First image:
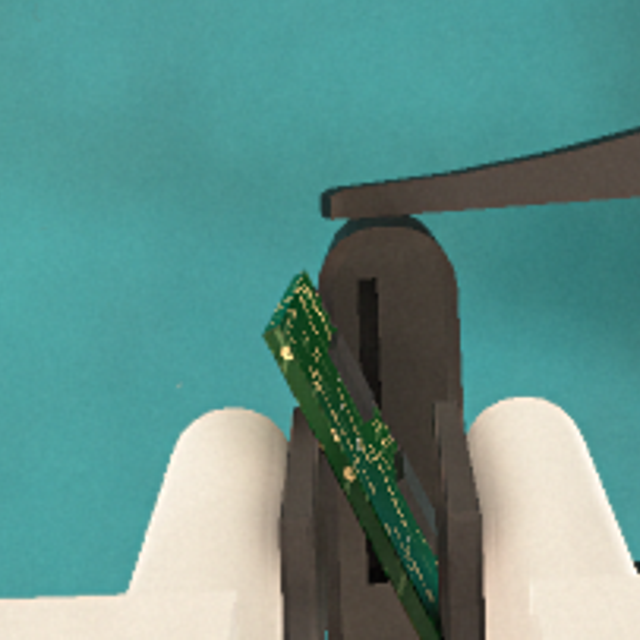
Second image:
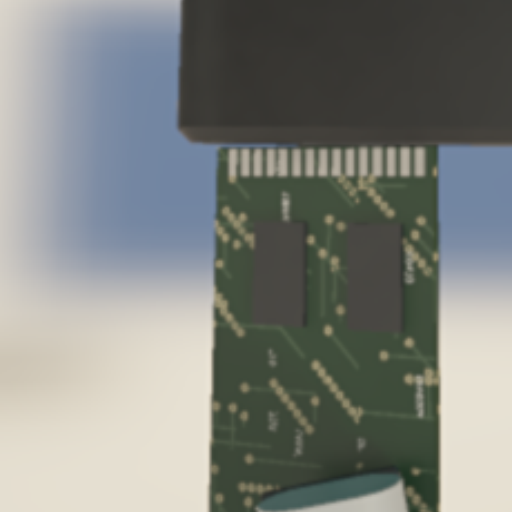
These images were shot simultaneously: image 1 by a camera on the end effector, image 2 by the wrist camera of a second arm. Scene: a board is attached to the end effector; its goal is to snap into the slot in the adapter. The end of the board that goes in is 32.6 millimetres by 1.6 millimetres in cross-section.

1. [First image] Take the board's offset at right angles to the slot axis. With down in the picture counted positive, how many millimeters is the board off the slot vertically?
-3 mm
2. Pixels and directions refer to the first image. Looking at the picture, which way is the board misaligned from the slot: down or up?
Up
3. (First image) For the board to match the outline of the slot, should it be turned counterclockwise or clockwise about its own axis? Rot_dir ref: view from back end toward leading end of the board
clockwise
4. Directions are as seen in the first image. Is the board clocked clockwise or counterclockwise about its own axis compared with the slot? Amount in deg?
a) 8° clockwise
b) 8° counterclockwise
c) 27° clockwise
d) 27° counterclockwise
d
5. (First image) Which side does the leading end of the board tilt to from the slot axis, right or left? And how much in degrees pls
0°
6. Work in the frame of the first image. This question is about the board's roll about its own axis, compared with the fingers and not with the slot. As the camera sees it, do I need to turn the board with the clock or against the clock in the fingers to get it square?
with
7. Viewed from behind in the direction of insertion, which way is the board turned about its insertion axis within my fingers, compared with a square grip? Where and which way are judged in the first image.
Anticlockwise
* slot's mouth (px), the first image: (372, 428)
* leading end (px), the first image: (366, 401)
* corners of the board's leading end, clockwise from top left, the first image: (293, 276), (305, 269), (442, 529), (430, 536)
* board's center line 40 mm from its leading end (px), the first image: (366, 486)
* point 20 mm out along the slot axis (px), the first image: (373, 468)
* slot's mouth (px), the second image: (346, 144)
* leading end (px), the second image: (323, 146)
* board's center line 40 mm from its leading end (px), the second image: (320, 460)
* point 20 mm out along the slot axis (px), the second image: (345, 298)
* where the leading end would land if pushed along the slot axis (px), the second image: (323, 144)
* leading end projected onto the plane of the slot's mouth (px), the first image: (366, 400)
